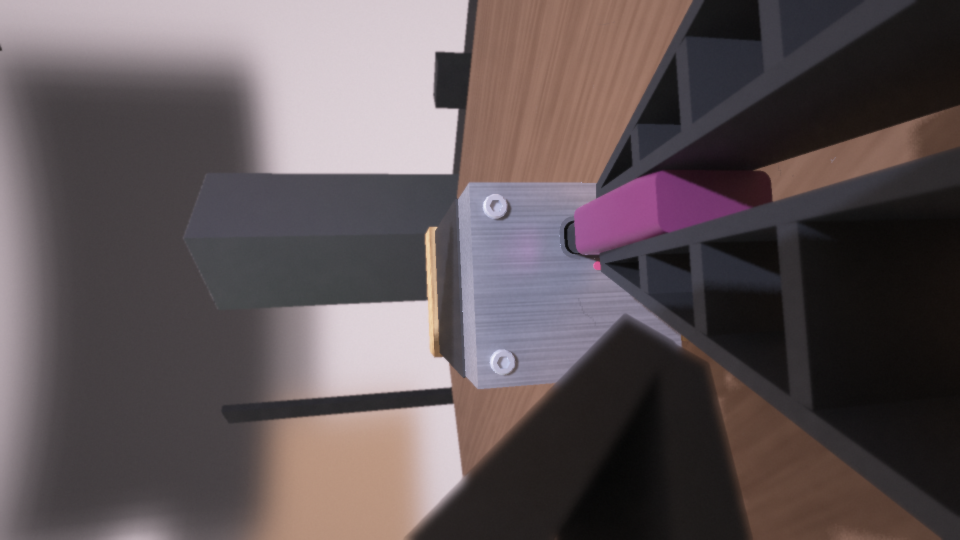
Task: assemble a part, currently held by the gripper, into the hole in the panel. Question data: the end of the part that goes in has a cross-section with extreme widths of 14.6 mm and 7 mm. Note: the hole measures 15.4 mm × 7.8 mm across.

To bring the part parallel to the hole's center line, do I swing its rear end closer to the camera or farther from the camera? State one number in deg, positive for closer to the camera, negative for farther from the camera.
0

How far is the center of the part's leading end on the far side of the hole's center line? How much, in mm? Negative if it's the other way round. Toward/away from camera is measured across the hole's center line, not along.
0

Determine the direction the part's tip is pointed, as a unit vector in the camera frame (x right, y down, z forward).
[-0.18, 0.06, 0.98]

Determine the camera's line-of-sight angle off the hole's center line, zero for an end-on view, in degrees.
25°

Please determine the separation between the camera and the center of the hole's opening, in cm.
11.3 cm

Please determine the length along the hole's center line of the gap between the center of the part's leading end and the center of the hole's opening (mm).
1 mm

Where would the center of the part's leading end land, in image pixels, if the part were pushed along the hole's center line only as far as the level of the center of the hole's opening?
[595, 238]

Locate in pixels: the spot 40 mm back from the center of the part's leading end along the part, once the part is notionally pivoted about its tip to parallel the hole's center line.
[715, 201]
